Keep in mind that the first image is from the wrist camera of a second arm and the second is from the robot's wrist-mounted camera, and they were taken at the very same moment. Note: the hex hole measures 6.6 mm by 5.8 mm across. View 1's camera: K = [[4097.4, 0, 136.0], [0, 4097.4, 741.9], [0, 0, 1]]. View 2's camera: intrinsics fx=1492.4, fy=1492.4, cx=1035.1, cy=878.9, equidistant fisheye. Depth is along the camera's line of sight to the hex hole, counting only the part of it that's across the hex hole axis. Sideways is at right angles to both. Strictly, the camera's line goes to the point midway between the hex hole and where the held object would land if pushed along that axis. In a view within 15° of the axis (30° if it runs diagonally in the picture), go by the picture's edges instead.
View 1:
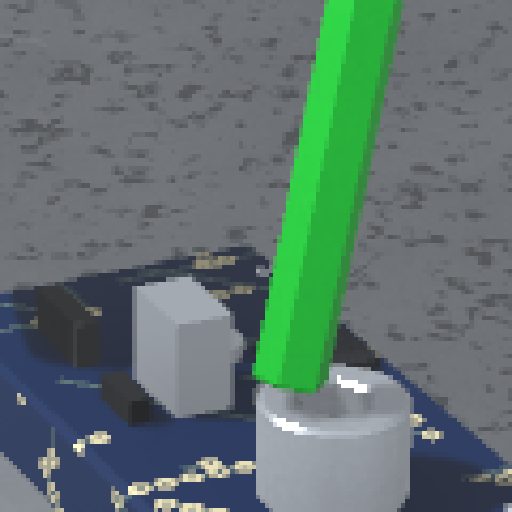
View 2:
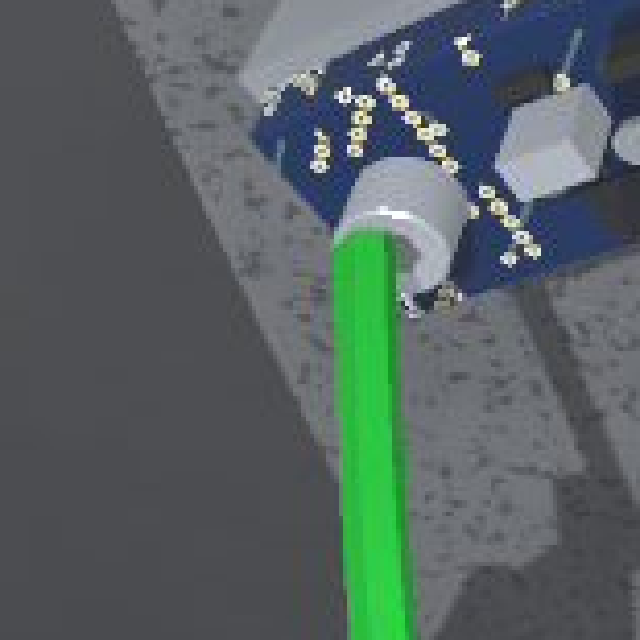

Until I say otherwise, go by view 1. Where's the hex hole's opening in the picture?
[334, 397]

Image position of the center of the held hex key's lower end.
[288, 384]

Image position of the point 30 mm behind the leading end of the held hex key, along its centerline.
[361, 21]

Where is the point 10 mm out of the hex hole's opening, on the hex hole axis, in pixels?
[338, 286]

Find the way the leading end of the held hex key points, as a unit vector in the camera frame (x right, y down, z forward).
[-0.18, 0.94, 0.29]

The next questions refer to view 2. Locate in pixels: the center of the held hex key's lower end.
[365, 242]

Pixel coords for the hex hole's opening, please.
[390, 256]

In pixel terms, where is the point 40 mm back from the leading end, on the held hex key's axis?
[380, 602]

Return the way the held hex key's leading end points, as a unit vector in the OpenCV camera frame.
[-0.21, -0.97, 0.16]

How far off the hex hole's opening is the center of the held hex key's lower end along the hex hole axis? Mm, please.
1.9 mm

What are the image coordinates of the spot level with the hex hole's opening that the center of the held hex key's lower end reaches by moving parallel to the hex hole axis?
[370, 229]

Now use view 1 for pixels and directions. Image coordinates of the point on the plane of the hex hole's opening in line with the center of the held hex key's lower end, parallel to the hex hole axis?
[288, 405]

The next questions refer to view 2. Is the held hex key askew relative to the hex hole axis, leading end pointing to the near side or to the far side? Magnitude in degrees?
Near side, 4°

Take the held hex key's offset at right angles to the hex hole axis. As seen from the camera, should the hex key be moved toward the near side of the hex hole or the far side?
far

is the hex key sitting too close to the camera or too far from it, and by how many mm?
too close to the camera, 2.9 mm

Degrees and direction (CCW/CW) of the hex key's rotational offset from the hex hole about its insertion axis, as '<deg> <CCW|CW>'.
16 CW

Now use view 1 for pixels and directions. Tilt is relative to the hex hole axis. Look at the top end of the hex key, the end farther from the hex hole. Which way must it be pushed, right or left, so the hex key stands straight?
Left

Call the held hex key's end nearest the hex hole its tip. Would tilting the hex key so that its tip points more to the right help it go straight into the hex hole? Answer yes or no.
yes

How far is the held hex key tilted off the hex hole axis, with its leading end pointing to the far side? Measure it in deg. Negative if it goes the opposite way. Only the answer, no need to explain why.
-15

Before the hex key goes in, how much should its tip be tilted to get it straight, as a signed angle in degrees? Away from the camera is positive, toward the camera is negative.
+15°

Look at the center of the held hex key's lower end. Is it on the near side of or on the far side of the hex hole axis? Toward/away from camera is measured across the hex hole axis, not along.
Near side
